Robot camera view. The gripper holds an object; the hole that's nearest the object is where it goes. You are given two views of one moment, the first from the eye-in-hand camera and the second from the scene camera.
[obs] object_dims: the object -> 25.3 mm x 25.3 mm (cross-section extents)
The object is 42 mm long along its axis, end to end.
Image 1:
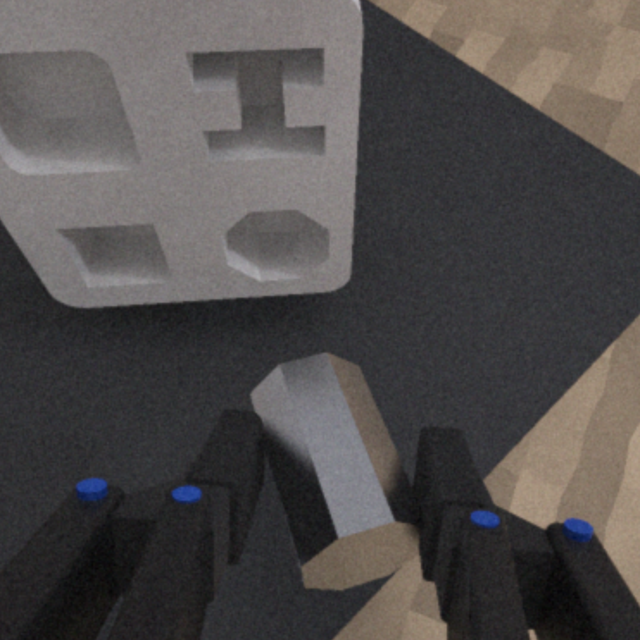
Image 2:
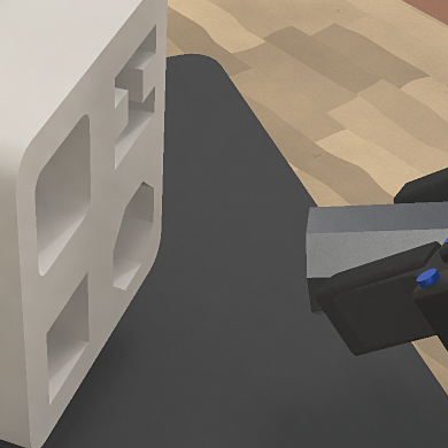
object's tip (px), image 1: (307, 394)
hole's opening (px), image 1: (277, 247)
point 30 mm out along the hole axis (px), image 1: (283, 345)
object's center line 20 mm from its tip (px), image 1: (332, 464)
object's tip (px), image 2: (313, 261)
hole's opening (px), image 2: (134, 236)
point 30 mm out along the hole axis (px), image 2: (246, 266)
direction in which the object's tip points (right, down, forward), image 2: [-0.94, 0.03, 0.34]
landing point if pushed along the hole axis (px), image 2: (140, 217)
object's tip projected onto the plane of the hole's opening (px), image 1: (294, 239)
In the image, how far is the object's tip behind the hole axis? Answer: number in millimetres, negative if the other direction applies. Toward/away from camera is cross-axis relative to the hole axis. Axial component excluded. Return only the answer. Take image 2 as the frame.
2
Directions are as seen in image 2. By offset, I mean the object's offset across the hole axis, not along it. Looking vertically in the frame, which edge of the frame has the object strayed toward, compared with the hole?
The top edge
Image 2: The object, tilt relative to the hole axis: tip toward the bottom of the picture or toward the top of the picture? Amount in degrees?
16° down
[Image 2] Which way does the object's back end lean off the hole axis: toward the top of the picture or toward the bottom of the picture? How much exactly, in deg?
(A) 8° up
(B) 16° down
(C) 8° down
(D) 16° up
D
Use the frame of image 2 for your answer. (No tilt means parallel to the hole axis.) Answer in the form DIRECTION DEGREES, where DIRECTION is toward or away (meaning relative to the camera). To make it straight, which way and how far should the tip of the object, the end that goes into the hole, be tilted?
away 2
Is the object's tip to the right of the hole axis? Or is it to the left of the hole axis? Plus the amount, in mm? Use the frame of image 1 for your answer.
5 mm right
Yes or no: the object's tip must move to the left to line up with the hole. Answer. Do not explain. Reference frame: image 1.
yes
